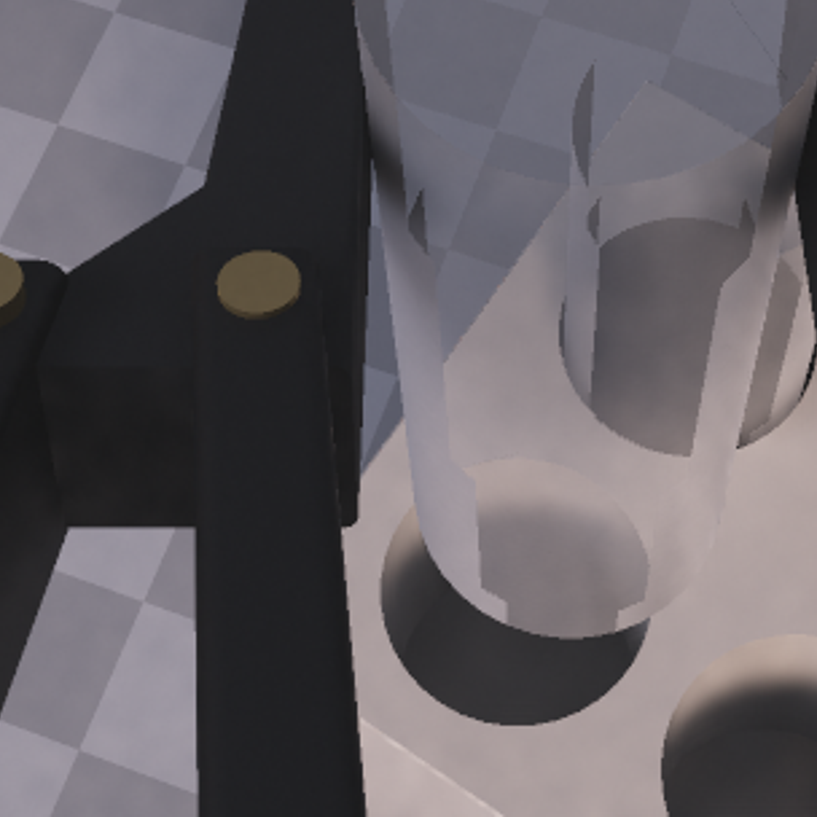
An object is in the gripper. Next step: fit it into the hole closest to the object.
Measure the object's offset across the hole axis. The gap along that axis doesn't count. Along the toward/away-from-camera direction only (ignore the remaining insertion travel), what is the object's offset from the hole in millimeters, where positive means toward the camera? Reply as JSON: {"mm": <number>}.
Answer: {"mm": 3.6}
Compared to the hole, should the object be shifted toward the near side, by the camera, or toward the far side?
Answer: Toward the far side, 3.6 mm.
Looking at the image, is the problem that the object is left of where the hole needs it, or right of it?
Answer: It's right of it.
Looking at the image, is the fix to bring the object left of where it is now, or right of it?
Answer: The fix is to bring it left.
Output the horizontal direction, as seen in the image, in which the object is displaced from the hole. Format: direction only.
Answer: right
